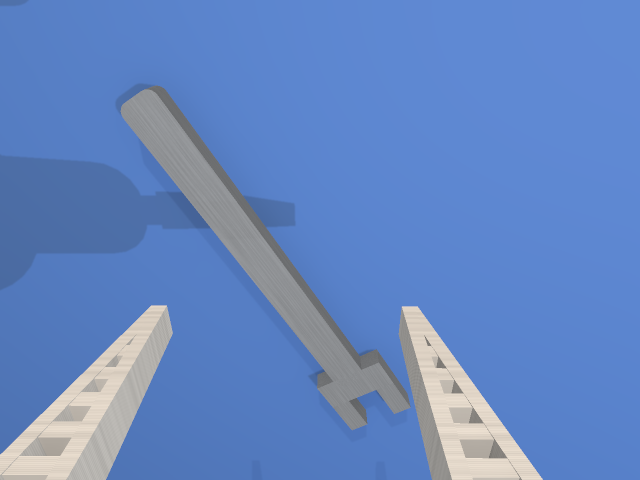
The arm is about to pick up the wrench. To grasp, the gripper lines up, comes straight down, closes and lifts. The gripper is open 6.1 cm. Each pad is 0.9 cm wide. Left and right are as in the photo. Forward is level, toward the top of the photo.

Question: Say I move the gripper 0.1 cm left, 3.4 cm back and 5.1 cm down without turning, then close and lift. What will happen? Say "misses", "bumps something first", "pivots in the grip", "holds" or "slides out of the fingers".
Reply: misses

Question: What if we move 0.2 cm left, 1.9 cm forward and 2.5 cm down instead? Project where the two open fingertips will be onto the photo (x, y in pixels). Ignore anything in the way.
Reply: [178, 215] and [384, 215]

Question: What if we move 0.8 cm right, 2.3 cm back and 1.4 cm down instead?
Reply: [220, 349] and [410, 349]

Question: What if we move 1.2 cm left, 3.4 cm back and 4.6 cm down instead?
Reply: [191, 314] and [343, 314]

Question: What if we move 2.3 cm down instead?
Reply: [193, 274] and [388, 274]

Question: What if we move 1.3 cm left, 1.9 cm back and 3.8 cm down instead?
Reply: [176, 294] and [343, 294]

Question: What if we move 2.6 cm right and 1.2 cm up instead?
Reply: [261, 351] and [515, 351]
